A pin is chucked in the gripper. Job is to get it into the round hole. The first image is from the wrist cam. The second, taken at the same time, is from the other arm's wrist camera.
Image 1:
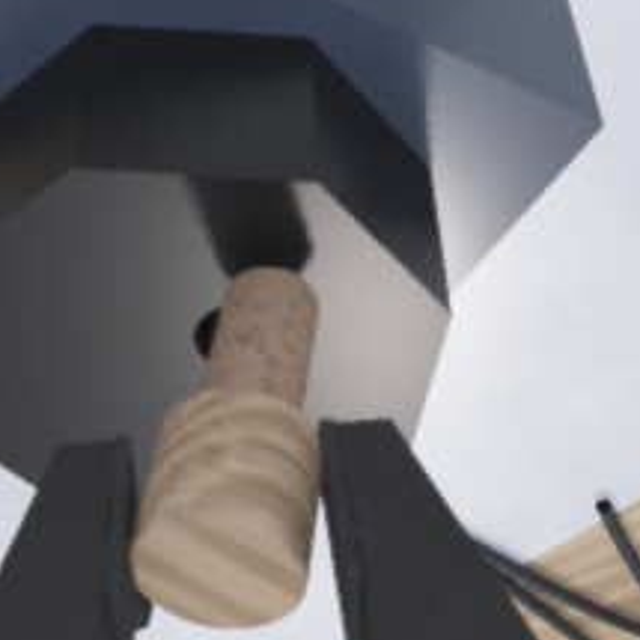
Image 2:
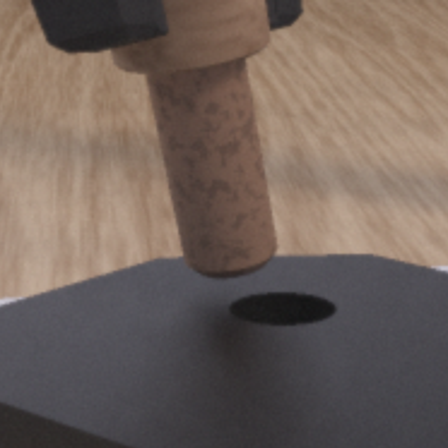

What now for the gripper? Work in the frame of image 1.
Tilt the pin's rear end 8 deg right and 5 deg to the far side, pivoting on its leading end. Shift the pin 4.4 mm left and 11.4 mm to the far side. Then push it straight in.
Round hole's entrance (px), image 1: (243, 338)
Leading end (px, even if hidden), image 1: (273, 297)
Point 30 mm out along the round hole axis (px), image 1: (242, 498)
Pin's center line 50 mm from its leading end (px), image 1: (216, 572)
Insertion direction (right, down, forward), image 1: [0.04, -0.78, 0.63]
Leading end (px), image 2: (233, 265)
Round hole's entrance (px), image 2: (283, 308)
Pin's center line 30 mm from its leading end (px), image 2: (192, 51)
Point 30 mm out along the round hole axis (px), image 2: (280, 85)
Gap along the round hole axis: 3.1 mm
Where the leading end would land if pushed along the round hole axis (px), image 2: (234, 286)
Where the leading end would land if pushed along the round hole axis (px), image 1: (272, 282)
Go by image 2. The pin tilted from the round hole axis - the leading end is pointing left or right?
Right
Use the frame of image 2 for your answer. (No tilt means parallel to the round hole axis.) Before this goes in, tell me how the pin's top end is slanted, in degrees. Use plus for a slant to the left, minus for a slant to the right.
+9°
